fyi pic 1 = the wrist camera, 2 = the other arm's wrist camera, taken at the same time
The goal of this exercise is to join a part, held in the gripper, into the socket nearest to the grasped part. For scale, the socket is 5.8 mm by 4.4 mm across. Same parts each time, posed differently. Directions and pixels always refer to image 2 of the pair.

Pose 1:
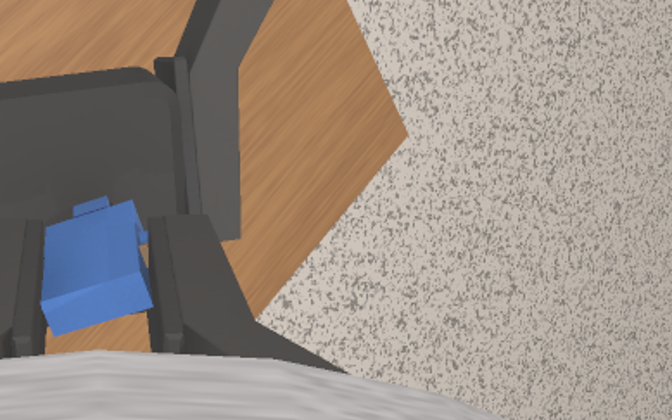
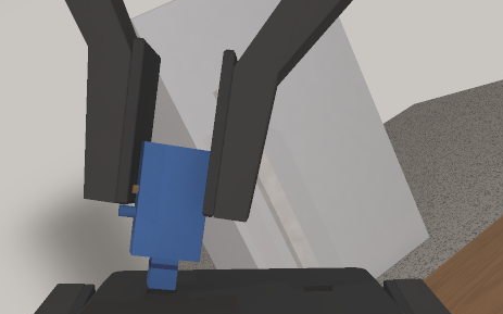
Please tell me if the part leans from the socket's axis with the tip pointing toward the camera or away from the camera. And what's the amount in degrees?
toward, 4.5°
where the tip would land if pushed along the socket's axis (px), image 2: (160, 292)
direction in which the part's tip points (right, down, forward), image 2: [-0.14, 0.98, 0.15]

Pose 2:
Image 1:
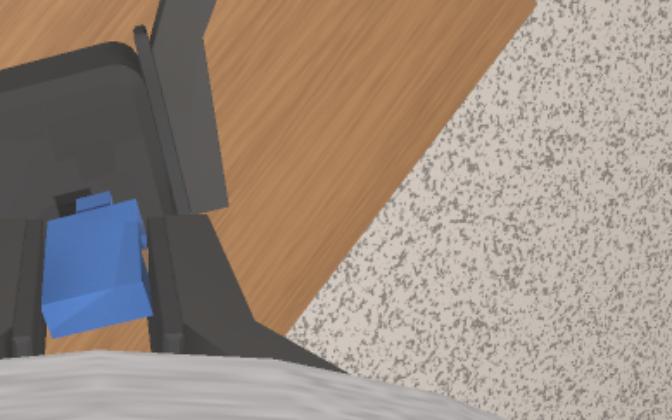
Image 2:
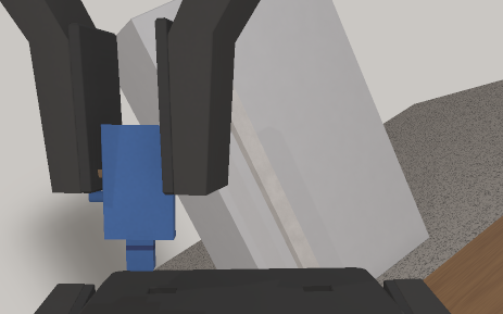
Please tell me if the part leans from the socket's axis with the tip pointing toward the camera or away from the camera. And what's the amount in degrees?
toward, 3.3°
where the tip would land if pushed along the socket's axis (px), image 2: (142, 292)
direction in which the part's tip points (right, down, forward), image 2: [-0.01, 0.98, 0.19]
